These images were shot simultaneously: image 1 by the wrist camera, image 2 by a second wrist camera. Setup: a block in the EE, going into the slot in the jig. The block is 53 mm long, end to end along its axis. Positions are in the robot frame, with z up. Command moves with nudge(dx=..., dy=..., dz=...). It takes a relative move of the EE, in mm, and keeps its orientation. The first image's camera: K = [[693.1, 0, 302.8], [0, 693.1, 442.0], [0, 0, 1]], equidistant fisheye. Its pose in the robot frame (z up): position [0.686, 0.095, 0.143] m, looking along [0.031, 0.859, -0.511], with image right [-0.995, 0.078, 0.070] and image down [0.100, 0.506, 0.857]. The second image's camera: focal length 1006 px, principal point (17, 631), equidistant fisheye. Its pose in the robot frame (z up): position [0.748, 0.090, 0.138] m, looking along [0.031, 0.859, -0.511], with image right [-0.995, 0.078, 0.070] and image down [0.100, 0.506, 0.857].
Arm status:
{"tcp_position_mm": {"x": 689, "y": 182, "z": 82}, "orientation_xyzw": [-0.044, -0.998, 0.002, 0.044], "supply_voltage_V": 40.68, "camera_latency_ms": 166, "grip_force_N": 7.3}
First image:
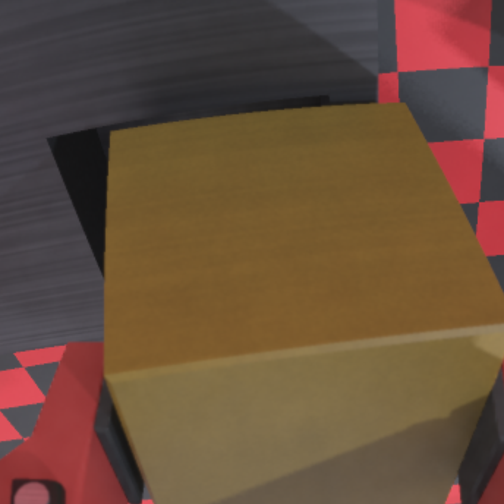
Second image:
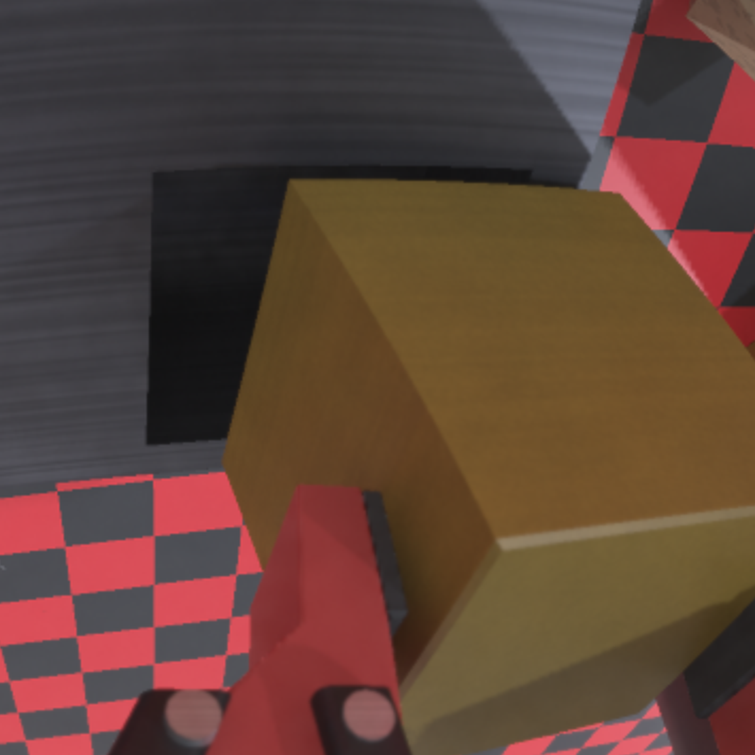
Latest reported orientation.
[-0.044, -0.998, 0.002, 0.044]
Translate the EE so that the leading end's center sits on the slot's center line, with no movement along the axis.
nudge(dx=11, dy=2, dz=0)
